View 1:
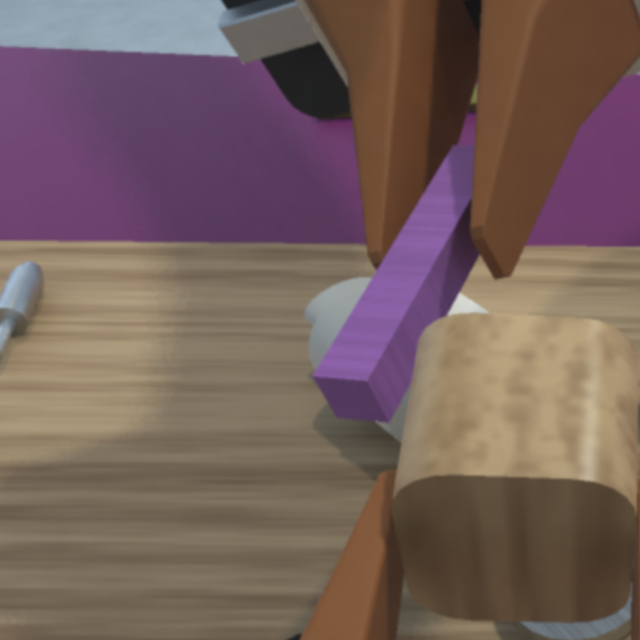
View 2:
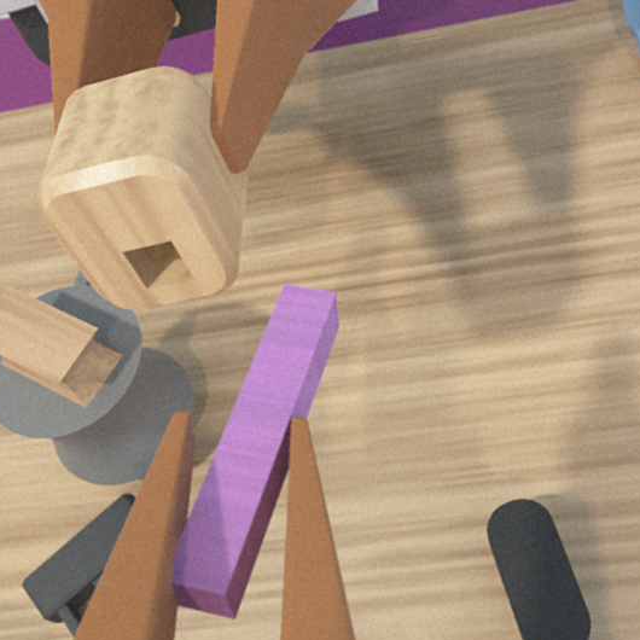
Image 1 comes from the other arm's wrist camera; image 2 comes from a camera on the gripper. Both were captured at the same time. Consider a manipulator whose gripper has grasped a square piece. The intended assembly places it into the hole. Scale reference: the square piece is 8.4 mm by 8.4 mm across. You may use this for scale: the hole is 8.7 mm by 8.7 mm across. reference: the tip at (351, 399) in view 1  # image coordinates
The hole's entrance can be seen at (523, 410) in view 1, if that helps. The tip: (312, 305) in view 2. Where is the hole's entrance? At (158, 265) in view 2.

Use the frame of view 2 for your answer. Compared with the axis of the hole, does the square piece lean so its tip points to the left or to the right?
right

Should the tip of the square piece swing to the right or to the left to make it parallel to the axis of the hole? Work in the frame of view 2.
left

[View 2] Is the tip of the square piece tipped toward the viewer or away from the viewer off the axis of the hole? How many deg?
toward, 6.3 degrees

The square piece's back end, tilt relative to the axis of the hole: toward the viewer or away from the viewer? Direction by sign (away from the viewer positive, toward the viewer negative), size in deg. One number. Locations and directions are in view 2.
6.3

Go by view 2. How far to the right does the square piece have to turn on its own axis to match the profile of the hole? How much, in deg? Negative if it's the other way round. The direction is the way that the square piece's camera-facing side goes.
-14.2

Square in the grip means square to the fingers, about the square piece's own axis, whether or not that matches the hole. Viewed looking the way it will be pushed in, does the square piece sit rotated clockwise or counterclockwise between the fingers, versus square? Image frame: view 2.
counterclockwise

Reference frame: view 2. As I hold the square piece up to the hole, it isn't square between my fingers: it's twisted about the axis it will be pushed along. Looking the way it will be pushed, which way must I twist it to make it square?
Clockwise

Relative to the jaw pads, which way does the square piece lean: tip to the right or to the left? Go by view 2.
right
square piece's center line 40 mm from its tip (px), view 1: (457, 214)
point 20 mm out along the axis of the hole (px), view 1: (532, 300)
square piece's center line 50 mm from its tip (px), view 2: (204, 587)
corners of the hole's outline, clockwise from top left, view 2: (121, 252), (171, 240), (194, 278), (146, 289)
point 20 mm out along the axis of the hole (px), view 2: (141, 358)
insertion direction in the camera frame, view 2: [-0.02, -0.81, 0.59]
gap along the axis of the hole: 7.8 mm
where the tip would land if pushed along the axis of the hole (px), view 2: (313, 271)
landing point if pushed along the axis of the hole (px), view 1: (342, 444)

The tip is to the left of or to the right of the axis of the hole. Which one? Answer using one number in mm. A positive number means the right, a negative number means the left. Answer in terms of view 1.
-22.1

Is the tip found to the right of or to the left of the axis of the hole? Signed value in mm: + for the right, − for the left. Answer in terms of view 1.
-22.1
